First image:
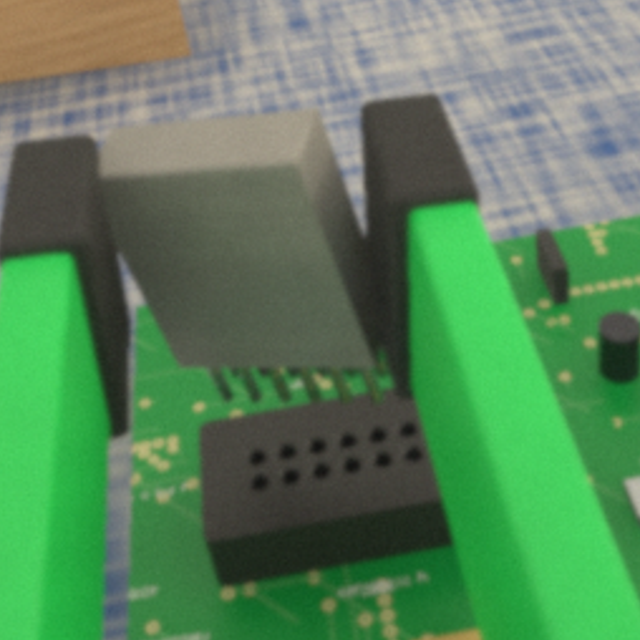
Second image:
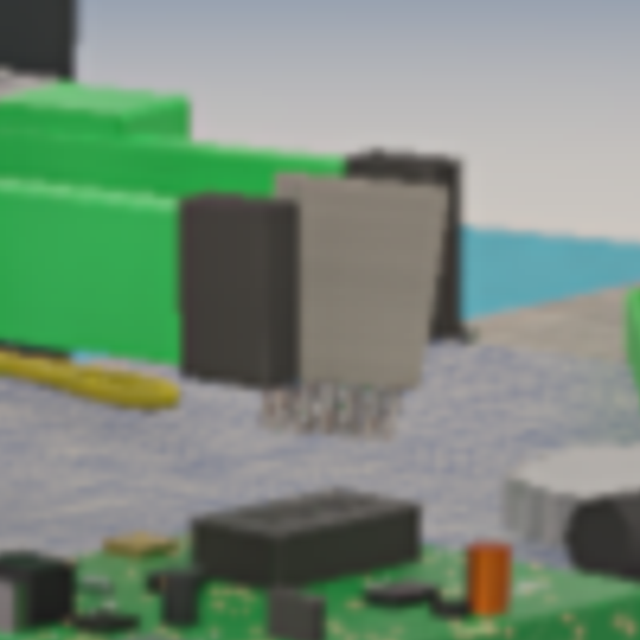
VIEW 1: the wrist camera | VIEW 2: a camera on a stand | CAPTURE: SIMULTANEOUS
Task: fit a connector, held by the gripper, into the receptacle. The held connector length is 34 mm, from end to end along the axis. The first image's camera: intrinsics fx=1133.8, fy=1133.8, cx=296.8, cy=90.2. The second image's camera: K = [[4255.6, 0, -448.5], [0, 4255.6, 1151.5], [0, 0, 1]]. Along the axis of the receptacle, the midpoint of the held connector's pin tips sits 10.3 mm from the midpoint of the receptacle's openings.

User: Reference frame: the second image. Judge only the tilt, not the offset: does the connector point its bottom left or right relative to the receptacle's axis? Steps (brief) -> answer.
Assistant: Bottom at (326, 435)
30 mm back along its center line: (358, 212)
If it were straight, that would be at (335, 213)
The difference has a component of 23.0 px right
At about 7.52 px/mm, that's 23.0 / 7.52 = 3.1 mm
Its upper end leans asin(3.1 / 30) = 6° that way, so its bottom points left
Final answer: Left

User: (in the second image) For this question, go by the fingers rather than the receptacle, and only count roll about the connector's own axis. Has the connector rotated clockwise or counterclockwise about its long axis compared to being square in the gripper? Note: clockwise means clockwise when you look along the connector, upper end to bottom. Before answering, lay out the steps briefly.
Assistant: Across its bottom, its midline runs from (268, 430) to (383, 440)
Square in the fingers, that would run from (283, 433) to (368, 437)
So it's rolled about 22° clockwise
Final answer: Clockwise

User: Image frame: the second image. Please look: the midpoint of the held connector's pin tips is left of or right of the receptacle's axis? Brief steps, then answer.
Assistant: Bottom at (326, 435), receptacle at (307, 510)
Gap along the axis ≈ 10.3 mm
Pushed straight in, it lands at (323, 510)
Its miss has a component of 16.0 px right
Scale that way ≈ 7.36 px/mm
Offset = 16.0 / 7.36 = 2.2 mm
Final answer: Right

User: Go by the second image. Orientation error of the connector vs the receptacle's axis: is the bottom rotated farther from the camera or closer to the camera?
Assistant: Closer

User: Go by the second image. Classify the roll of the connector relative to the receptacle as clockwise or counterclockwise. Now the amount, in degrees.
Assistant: Clockwise, 21 degrees

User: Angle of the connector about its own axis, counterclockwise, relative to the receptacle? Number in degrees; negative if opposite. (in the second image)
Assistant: -21
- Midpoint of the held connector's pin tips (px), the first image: (304, 385)
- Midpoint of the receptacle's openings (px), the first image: (334, 455)
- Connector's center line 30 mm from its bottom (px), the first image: (213, 177)
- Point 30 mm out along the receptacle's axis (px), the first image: (295, 253)
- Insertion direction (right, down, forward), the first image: [0.14, 0.83, 0.53]
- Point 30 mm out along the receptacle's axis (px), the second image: (315, 291)
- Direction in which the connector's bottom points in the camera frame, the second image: [-0.10, 0.96, 0.24]
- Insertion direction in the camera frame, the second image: [0.02, 0.94, 0.34]
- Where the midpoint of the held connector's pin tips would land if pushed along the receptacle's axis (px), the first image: (317, 448)

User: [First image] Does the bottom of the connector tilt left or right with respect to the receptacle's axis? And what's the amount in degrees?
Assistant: Right, 9 degrees

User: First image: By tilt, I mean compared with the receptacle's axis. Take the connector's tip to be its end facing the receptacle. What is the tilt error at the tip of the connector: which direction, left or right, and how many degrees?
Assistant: Right, 9°
